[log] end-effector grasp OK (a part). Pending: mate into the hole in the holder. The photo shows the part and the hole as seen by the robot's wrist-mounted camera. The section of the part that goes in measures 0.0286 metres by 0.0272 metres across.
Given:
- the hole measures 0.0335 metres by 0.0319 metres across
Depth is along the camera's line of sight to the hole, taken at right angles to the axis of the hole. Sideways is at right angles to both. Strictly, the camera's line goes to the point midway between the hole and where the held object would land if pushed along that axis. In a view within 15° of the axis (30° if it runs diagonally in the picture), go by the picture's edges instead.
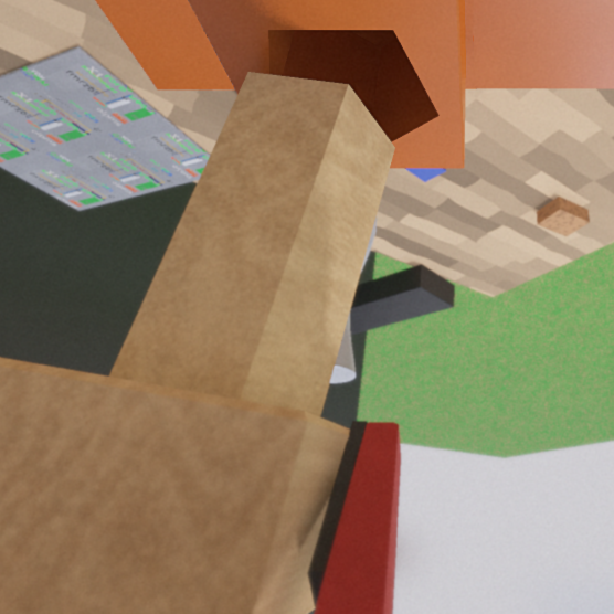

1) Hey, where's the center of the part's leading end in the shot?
(318, 123)
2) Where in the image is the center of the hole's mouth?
(349, 95)
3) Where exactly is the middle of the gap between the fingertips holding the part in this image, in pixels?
(205, 435)
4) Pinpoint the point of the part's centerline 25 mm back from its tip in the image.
(275, 240)
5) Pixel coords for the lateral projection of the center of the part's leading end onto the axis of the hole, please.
(346, 111)
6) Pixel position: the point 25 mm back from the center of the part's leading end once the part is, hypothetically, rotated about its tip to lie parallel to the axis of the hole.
(294, 235)
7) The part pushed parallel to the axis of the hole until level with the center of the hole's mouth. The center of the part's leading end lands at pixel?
(321, 107)
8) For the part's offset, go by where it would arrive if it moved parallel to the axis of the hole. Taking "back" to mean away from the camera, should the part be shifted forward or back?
forward
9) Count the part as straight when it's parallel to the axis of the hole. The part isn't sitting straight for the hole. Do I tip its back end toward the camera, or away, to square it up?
Toward
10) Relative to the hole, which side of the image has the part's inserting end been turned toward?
Right
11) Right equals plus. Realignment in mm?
4.5 mm
